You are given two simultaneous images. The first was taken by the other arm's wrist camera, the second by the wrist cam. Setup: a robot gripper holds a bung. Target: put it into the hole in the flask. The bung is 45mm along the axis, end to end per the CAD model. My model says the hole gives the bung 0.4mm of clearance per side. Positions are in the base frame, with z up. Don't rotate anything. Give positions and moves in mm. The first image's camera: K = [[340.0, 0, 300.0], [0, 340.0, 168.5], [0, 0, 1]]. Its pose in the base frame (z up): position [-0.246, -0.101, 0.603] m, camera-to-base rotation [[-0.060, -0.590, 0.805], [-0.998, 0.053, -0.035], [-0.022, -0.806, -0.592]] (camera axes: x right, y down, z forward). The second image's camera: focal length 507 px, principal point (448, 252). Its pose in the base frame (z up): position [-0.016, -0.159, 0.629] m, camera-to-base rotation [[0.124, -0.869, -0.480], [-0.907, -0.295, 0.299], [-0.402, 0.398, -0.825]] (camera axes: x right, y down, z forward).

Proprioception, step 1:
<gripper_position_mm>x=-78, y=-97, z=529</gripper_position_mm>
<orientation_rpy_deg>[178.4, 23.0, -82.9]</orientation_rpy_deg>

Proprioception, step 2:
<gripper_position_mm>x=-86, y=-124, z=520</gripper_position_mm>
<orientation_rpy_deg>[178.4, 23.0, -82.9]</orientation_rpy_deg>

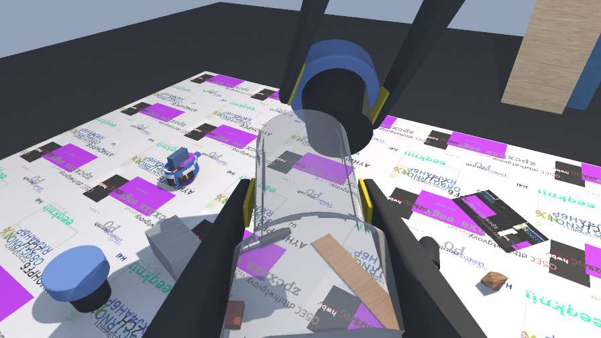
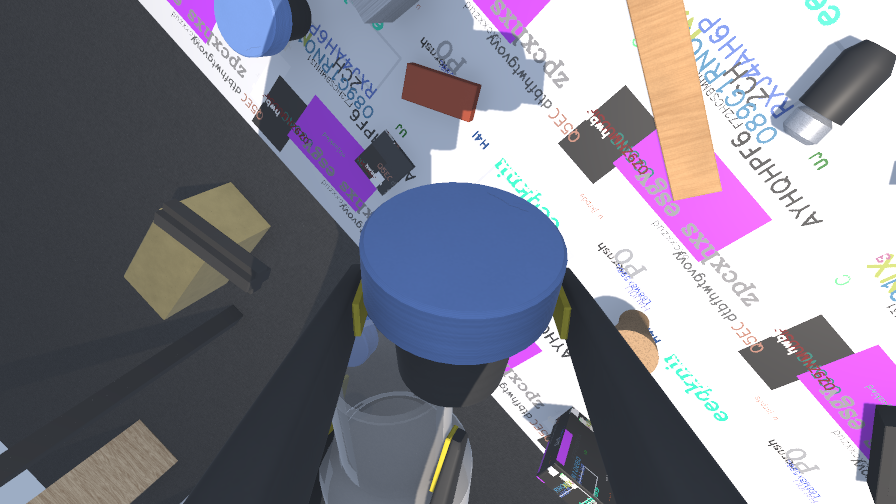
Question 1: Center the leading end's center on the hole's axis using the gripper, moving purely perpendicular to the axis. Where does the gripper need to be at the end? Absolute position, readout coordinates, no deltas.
x=-87, y=-106, z=524
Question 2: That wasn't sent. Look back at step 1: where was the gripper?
x=-78, y=-97, z=529
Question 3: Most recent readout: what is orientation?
[178.4, 23.0, -82.9]
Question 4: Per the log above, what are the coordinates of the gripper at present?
x=-86, y=-124, z=520
